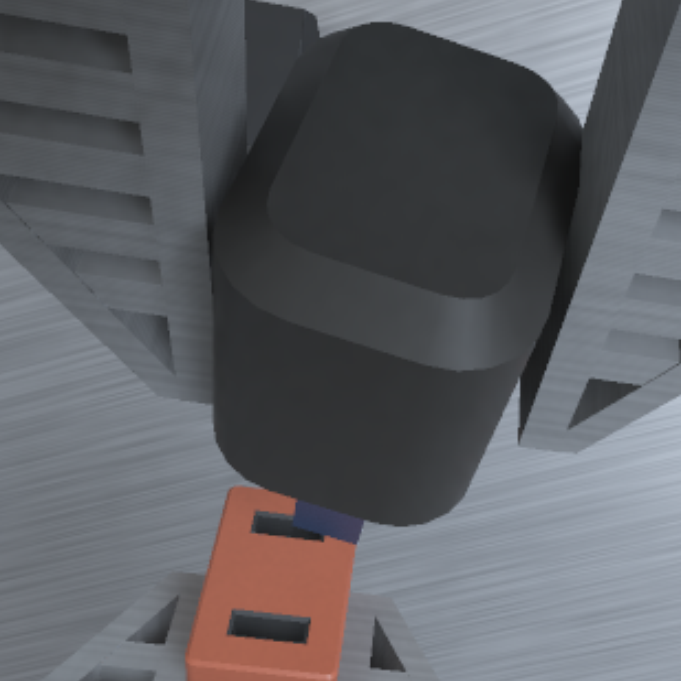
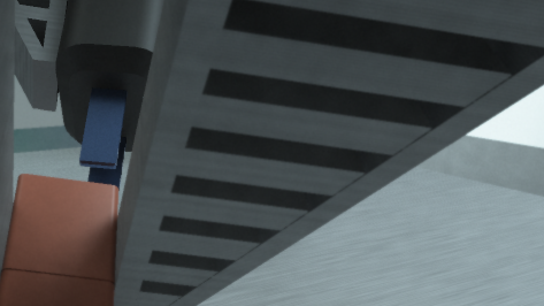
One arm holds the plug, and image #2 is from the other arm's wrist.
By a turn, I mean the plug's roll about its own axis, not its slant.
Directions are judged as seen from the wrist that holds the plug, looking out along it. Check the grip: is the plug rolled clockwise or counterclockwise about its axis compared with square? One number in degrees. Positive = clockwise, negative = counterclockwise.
9
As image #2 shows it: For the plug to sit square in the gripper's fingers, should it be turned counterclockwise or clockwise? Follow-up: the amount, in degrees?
Clockwise, 9°
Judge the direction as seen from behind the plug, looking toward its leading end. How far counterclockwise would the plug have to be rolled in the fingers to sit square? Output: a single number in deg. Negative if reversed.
9
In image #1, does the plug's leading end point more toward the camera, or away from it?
Away
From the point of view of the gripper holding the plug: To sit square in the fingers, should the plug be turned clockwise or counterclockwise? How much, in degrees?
Counterclockwise, 9°
